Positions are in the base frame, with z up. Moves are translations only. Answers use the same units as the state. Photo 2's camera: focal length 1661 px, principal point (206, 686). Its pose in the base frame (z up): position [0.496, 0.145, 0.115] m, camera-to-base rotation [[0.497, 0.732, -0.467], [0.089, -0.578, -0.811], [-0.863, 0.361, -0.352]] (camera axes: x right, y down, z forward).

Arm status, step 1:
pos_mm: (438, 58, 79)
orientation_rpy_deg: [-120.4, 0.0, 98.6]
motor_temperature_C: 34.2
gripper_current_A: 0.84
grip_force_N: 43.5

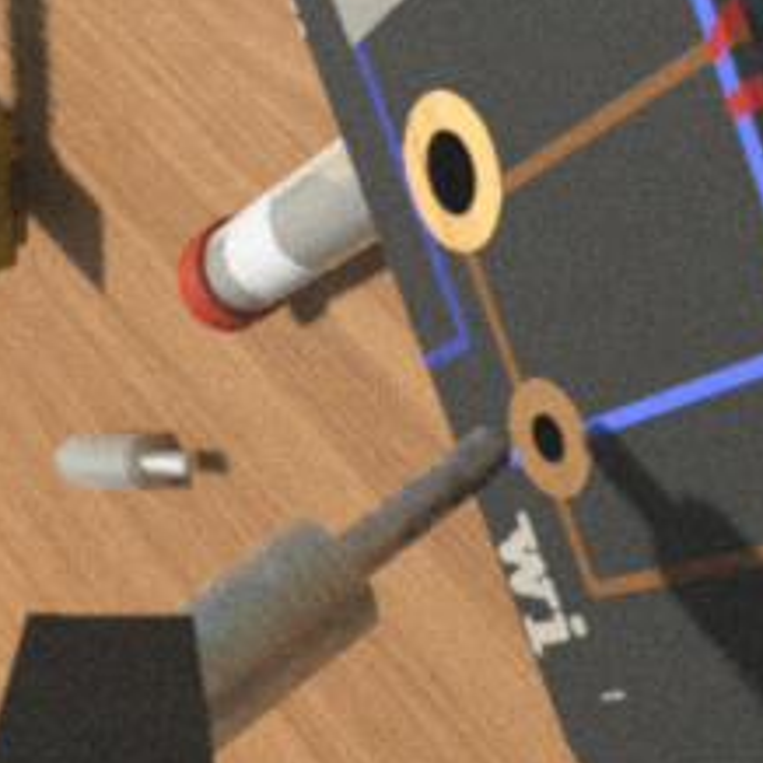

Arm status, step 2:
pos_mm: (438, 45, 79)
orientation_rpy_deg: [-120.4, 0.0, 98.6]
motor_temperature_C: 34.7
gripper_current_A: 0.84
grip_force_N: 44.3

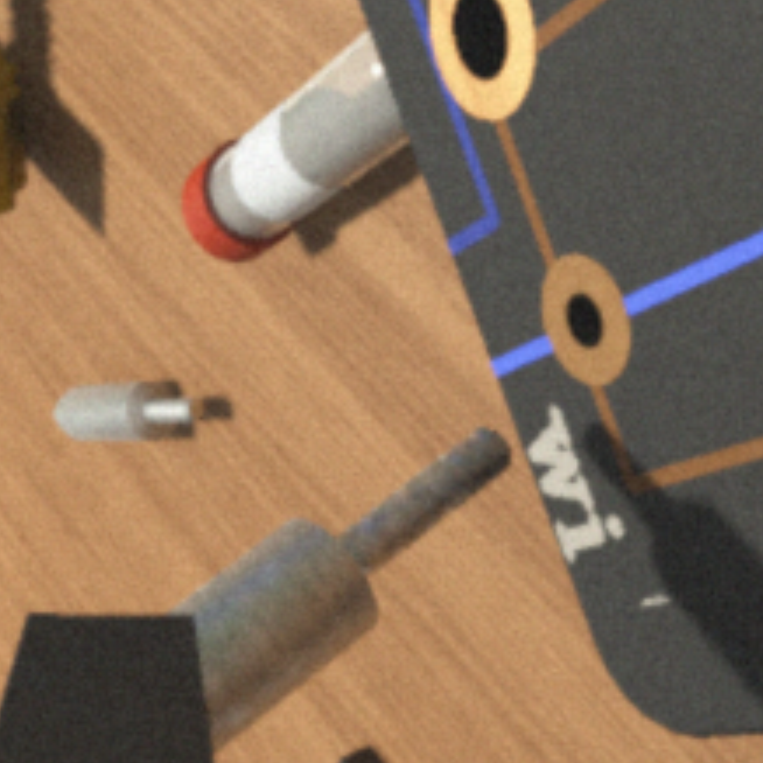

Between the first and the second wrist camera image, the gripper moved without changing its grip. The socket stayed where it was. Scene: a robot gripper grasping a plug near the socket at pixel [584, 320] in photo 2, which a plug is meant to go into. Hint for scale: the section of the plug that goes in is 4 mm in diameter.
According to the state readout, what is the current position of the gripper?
(438, 45, 79)

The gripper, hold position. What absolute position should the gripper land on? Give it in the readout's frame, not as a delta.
(438, 45, 79)

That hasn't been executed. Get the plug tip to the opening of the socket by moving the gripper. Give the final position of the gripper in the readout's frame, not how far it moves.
(436, 54, 72)

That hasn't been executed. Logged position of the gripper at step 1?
(438, 58, 79)
